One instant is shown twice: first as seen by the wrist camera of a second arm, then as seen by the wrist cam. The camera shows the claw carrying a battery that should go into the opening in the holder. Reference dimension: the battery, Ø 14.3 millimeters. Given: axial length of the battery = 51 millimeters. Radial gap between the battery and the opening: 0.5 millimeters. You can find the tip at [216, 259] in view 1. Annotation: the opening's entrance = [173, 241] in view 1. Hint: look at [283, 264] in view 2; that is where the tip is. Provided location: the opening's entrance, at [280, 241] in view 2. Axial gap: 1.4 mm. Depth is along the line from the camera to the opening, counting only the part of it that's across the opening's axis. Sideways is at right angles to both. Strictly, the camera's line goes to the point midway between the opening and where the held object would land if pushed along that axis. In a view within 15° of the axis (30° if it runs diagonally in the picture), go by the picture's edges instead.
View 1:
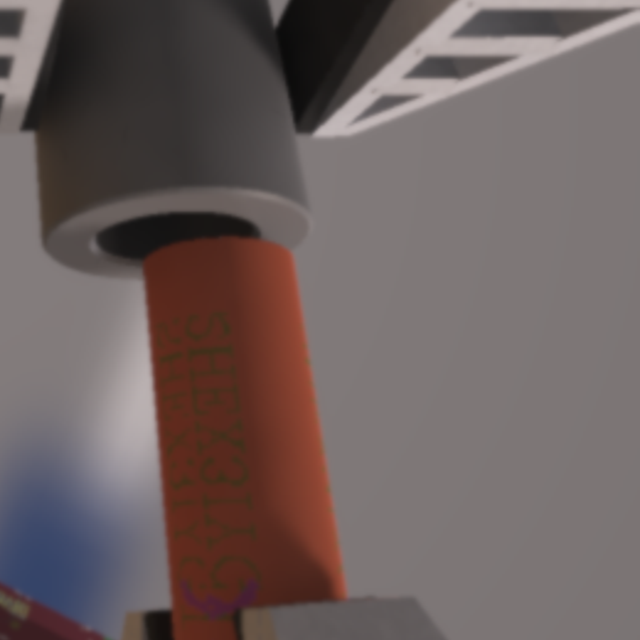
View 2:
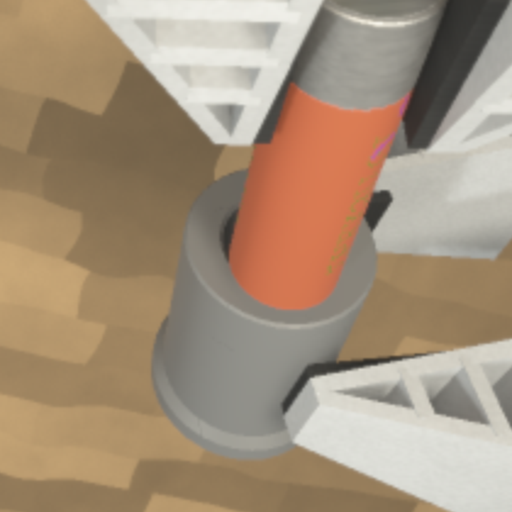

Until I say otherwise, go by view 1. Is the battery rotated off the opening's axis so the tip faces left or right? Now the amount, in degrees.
1° right
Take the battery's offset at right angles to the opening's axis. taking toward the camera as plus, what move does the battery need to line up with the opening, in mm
+2.5 mm
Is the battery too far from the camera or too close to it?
Too far from the camera, by 2.5 mm.
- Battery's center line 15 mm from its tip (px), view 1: [234, 412]
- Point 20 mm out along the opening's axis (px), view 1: [200, 449]
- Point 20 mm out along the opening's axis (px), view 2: [309, 150]
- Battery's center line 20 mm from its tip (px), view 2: [312, 169]
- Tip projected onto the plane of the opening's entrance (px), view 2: [281, 269]
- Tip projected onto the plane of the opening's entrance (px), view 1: [214, 246]
